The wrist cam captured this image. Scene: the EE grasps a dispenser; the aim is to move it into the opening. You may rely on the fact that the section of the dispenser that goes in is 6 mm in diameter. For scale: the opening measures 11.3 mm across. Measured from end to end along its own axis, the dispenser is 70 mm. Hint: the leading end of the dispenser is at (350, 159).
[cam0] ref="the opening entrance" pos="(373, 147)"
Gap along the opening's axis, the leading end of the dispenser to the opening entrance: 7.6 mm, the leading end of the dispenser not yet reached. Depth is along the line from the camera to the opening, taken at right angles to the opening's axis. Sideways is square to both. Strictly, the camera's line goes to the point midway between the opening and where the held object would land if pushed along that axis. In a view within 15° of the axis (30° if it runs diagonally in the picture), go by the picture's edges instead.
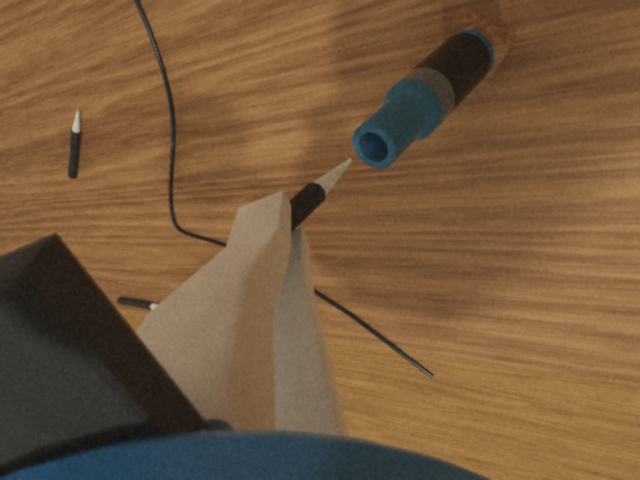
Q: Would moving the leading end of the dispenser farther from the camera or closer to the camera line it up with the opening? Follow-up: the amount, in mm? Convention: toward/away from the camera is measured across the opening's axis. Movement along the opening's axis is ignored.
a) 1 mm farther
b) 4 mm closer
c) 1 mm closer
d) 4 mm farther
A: b
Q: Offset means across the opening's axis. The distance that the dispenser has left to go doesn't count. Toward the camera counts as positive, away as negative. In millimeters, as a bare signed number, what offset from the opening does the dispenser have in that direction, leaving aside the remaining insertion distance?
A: -4
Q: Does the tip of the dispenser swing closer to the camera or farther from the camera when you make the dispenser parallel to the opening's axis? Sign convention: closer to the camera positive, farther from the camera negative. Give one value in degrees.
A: 0
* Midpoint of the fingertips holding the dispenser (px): (274, 225)
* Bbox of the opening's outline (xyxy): [359, 132, 388, 162]
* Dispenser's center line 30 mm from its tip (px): (296, 210)
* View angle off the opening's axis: 44°
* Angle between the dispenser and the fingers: 42°
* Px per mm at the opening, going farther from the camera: 2.2
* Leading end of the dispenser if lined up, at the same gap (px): (361, 158)
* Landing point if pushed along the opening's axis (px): (362, 148)
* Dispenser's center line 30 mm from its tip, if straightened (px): (296, 210)
